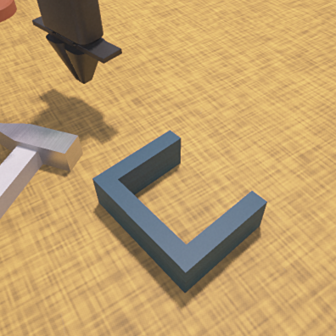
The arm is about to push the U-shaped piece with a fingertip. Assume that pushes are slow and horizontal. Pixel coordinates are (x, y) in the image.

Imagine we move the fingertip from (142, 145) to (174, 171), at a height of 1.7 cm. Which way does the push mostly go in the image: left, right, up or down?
right

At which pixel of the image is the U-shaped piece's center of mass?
(166, 209)

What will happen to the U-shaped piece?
It slides, and turns clockwise by about 15° (seen from above).
